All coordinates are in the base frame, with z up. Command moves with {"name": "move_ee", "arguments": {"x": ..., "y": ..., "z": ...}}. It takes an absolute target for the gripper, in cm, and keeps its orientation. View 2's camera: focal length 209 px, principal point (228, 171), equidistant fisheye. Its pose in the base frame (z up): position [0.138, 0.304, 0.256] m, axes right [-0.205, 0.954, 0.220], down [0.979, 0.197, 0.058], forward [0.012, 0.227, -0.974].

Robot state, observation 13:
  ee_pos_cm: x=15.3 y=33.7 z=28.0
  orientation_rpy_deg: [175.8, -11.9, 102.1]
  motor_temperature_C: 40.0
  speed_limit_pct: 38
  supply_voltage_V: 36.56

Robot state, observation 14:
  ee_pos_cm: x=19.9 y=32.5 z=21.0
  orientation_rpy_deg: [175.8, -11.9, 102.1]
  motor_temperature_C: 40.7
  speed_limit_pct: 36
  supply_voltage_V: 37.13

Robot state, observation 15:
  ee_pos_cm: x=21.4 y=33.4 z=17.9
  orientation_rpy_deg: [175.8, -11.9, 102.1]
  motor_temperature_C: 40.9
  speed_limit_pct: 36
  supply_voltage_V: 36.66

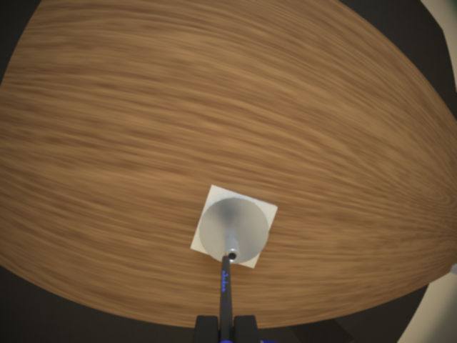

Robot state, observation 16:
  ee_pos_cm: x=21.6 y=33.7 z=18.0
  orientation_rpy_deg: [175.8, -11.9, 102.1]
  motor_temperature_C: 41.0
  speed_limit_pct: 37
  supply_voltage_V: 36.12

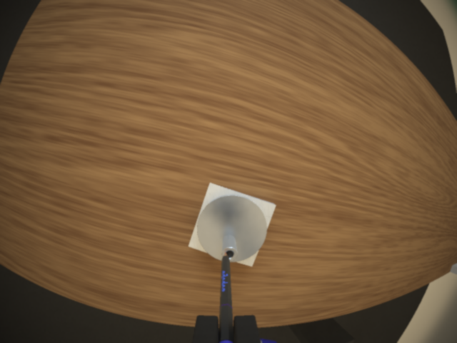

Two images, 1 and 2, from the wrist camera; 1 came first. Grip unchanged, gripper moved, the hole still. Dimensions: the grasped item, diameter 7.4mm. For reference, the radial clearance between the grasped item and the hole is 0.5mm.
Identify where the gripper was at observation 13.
x=15.3 y=33.7 z=28.0
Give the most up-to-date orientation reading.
[175.8, -11.9, 102.1]
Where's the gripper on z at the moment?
18.0 cm
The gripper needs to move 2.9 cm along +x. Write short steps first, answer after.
Now at x=21.6 y=33.7 z=18.0
Move by x=2.9 y=0.0 z=0.0
x: 21.6 + 2.9 = 24.5
y: 33.7 + 0.0 = 33.7
z: 18.0 + 0.0 = 18.0
Final answer: {"name": "move_ee", "arguments": {"x": 24.5, "y": 33.7, "z": 18.0}}
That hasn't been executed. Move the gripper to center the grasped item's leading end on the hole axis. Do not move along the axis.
{"name": "move_ee", "arguments": {"x": 21.8, "y": 34.1, "z": 18.1}}
